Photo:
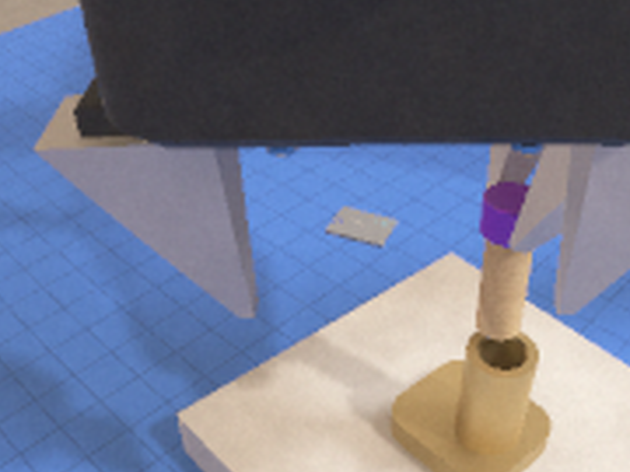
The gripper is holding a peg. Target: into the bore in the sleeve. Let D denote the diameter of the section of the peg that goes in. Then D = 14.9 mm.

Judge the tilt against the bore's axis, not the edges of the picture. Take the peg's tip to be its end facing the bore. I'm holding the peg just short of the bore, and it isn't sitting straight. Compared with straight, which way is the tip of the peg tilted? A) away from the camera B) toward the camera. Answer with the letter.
B
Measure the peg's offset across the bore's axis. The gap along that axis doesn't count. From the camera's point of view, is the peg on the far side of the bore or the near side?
The far side
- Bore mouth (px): [502, 351]
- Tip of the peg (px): [497, 327]
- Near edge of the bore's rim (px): [499, 367]
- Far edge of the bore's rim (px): [505, 335]
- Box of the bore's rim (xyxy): [479, 335, 526, 368]
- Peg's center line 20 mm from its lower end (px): [504, 277]
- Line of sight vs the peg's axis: 52°
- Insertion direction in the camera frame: [-0.07, 0.79, 0.61]
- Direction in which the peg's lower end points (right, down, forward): [-0.05, 0.84, 0.54]
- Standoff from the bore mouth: 3.2 mm
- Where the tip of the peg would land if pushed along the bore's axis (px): [496, 334]
